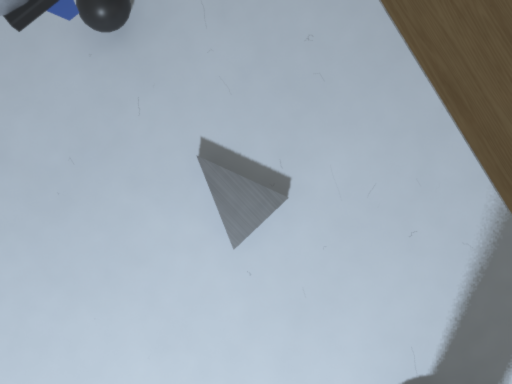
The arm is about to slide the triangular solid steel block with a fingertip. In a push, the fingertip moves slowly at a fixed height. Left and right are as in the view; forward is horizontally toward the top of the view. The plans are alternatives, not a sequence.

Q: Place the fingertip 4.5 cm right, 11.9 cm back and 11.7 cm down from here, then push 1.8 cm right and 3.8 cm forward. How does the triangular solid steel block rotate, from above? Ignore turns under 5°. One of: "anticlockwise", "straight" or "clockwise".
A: clockwise

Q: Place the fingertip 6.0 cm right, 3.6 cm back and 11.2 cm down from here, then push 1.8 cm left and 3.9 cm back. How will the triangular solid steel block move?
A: It slides, and turns counterclockwise by about 30° (seen from above).

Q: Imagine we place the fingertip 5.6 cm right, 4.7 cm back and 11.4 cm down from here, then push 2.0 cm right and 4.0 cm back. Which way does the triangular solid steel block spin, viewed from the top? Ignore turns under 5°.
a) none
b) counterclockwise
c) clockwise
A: b

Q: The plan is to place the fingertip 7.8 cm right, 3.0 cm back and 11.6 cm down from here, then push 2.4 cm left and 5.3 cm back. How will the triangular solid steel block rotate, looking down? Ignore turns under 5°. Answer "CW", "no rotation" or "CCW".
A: CCW

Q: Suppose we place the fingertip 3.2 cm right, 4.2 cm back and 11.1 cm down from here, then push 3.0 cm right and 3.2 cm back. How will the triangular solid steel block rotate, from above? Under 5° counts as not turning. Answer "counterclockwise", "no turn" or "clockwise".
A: no turn

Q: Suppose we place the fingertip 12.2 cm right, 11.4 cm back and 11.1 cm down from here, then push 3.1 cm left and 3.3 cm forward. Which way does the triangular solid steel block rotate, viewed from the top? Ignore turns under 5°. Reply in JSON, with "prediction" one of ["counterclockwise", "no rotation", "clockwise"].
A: {"prediction": "counterclockwise"}

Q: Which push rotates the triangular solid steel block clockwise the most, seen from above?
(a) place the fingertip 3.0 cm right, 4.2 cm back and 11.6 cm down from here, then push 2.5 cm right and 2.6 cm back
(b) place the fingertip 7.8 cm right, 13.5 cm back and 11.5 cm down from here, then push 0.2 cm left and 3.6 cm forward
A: (b)
